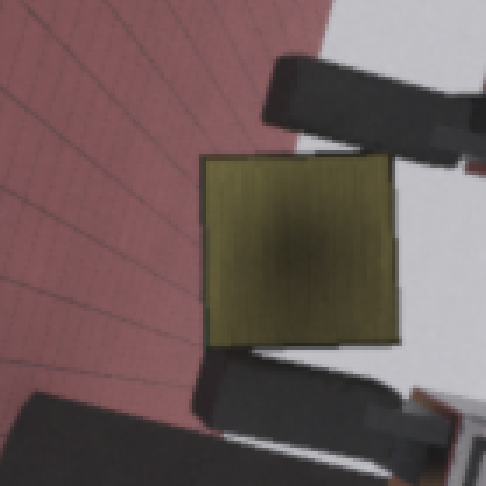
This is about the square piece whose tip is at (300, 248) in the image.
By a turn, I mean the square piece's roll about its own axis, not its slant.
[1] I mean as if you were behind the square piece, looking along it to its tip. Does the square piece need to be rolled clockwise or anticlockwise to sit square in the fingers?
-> anticlockwise
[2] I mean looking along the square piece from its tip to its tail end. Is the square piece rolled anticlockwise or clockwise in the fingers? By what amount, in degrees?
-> anticlockwise, 15 deg
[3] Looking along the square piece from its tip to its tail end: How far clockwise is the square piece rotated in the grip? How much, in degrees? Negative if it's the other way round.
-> -15
